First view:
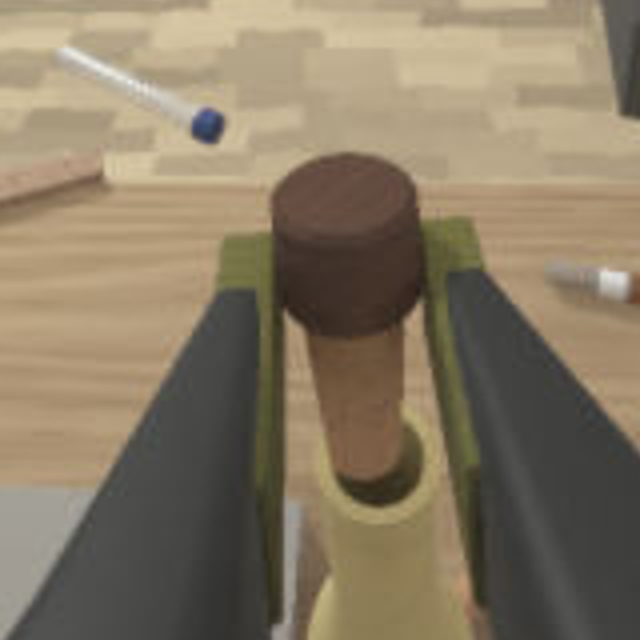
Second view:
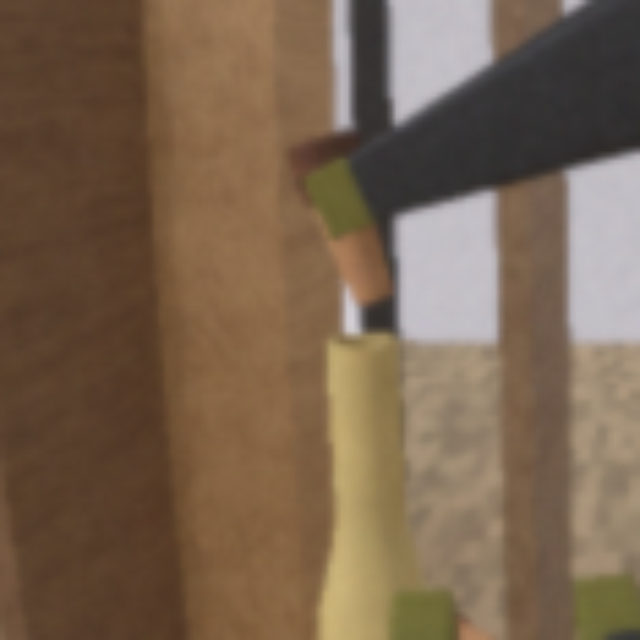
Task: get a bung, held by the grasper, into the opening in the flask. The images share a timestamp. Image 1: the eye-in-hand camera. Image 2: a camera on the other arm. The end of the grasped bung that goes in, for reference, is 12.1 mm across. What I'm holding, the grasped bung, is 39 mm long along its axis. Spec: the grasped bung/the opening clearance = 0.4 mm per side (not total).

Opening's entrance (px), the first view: [377, 457]
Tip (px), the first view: [364, 447]
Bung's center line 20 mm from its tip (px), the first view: [354, 324]
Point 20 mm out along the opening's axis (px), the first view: [372, 382]
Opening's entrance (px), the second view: [362, 340]
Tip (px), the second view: [373, 298]
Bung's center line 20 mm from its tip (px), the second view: [346, 216]
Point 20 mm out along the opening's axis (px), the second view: [359, 256]
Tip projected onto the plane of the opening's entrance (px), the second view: [375, 341]
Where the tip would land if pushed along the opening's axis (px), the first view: [367, 483]

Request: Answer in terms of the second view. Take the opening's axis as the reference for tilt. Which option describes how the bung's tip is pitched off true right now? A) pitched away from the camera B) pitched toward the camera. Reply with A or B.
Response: B

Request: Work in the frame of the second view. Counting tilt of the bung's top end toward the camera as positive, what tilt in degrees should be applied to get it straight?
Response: 3°

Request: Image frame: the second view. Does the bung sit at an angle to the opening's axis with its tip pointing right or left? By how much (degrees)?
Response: 16 degrees right

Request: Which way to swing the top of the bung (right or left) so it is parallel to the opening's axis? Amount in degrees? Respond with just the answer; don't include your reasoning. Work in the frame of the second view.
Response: 16 degrees right

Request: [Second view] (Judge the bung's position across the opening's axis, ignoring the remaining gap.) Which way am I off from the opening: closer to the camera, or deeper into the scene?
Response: Closer to the camera.

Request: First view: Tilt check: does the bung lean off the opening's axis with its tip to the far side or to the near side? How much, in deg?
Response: 16 degrees to the near side
